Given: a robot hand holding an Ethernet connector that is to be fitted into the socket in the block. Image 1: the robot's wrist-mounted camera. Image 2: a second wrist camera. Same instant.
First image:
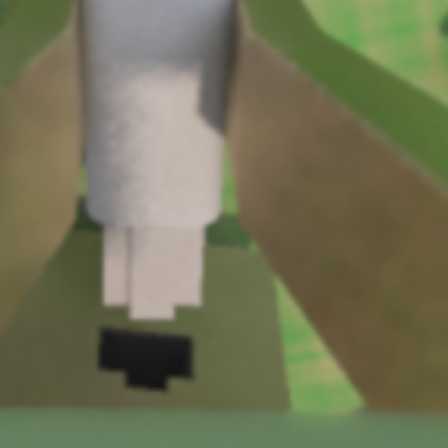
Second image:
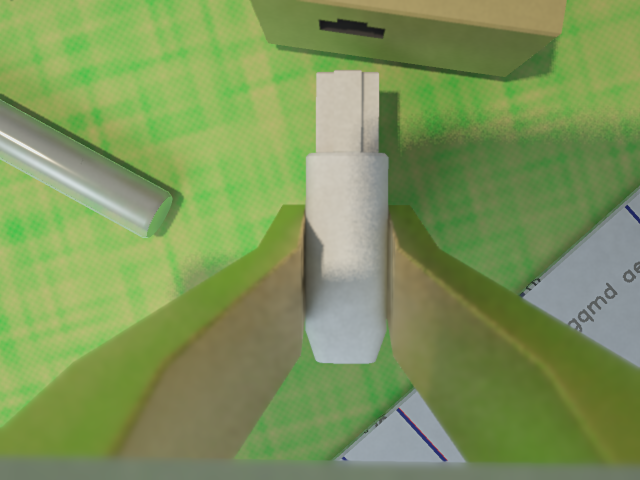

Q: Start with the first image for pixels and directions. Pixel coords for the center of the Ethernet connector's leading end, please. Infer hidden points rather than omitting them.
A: (152, 286)
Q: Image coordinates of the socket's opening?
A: (146, 352)
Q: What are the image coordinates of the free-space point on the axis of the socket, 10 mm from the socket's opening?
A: (158, 297)
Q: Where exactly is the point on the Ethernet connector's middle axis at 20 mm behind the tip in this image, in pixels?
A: (153, 163)
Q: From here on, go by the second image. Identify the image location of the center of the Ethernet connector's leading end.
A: (347, 75)
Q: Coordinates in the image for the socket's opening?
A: (351, 29)
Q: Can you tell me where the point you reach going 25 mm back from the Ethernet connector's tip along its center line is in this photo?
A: (346, 207)
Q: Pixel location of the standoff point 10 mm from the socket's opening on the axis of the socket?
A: (343, 84)
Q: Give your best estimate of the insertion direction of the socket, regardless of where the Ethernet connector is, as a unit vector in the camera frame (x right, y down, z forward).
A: [0.15, -0.99, -0.05]
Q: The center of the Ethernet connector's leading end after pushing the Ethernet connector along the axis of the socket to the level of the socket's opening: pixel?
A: (353, 35)
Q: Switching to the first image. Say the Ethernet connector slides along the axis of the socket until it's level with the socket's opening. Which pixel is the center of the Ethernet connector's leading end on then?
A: (143, 327)
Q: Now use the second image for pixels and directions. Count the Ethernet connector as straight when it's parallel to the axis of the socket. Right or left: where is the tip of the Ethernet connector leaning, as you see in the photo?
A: left
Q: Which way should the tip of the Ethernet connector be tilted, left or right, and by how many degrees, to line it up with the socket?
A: Right, 8 degrees
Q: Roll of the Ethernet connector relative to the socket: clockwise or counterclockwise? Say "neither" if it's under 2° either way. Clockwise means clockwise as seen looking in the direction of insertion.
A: neither
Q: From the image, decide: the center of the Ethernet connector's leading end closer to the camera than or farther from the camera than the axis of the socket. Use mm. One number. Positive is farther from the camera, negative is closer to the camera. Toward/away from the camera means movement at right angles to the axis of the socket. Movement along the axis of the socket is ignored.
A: 4
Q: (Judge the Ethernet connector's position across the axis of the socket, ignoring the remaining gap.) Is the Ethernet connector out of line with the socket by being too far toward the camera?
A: No
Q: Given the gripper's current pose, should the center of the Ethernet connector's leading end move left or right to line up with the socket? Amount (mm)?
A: 0 mm
